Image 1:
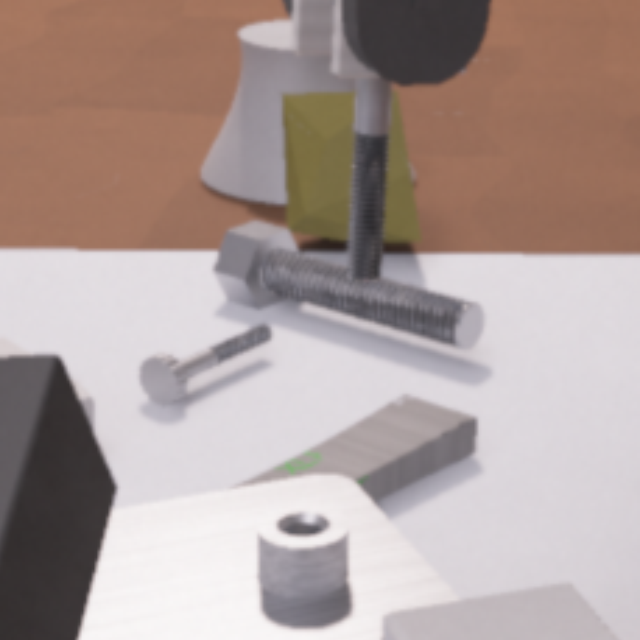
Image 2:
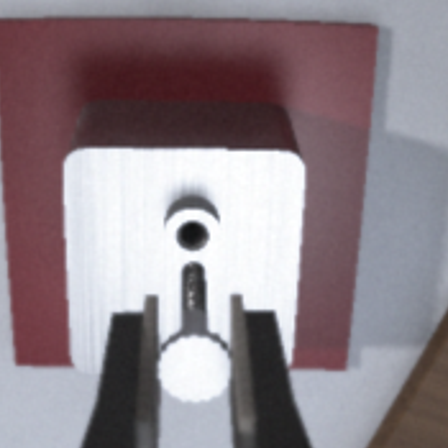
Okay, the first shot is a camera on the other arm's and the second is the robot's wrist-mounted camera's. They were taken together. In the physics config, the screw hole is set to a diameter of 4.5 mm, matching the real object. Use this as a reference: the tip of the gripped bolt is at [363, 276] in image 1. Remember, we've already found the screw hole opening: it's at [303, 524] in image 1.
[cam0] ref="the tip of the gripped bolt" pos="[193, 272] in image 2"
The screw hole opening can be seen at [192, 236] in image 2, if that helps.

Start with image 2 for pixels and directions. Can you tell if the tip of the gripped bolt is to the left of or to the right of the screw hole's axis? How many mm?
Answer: Right, 0.1 mm
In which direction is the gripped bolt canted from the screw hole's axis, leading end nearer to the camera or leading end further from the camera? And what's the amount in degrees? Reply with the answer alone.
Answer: Further, 2°
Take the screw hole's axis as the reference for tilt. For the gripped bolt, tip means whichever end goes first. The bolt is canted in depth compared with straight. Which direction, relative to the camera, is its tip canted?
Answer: Away from the camera
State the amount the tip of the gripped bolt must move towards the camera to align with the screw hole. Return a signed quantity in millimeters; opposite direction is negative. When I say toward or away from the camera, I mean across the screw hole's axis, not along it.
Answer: -6.8
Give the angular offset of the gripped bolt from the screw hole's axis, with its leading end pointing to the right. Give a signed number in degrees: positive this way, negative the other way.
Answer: 0
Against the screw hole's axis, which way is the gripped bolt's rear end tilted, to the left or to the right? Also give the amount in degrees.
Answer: 0°
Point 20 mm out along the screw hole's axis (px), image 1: [304, 360]
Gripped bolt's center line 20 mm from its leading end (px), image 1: [373, 98]
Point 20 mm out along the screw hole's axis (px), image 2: [193, 285]
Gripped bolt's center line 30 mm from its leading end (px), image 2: [194, 367]
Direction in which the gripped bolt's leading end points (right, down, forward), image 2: [0.00, -0.51, 0.86]
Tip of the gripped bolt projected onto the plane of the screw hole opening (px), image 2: [192, 200]
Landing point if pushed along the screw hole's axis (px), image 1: [359, 513]
